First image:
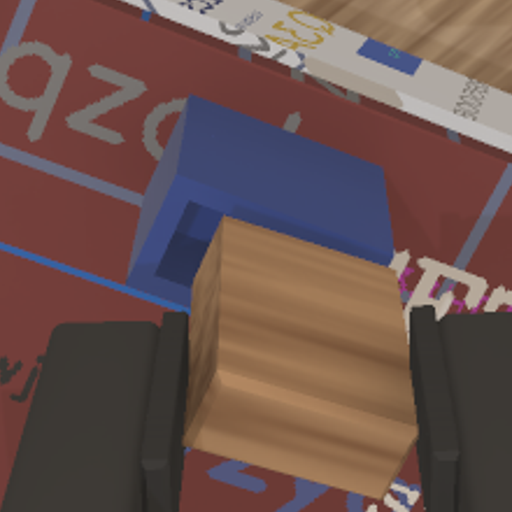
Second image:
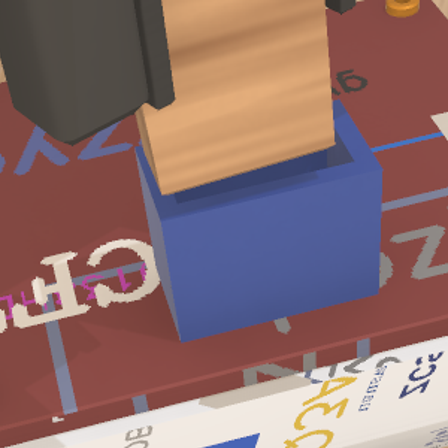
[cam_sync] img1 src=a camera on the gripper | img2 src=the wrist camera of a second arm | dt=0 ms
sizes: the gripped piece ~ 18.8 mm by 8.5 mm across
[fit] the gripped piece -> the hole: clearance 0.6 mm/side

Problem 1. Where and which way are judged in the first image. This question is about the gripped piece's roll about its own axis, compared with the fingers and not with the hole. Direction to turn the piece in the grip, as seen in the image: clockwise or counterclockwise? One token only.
counterclockwise
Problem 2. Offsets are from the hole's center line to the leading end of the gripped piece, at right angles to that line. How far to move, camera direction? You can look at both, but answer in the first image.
2.1 mm away from the camera.
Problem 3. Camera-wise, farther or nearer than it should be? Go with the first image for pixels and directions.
Nearer
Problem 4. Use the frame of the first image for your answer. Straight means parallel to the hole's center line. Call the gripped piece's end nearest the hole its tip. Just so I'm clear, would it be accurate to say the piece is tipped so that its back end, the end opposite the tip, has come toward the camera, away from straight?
No
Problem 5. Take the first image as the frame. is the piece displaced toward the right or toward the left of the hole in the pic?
toward the right
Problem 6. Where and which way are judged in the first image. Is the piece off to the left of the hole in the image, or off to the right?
It's off to the right.
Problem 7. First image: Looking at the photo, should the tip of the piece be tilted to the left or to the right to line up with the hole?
To the right.
